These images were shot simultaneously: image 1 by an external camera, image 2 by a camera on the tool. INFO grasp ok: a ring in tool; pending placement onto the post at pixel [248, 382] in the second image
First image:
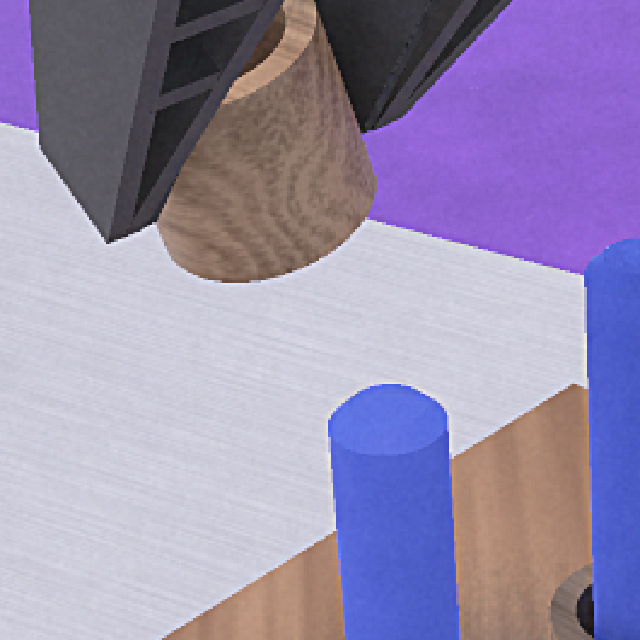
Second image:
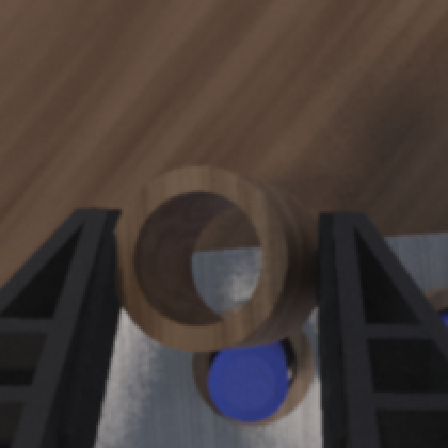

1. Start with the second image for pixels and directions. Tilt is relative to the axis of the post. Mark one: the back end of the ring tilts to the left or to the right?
left

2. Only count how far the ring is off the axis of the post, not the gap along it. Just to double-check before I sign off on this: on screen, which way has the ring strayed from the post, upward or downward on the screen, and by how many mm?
Upward, 17 mm
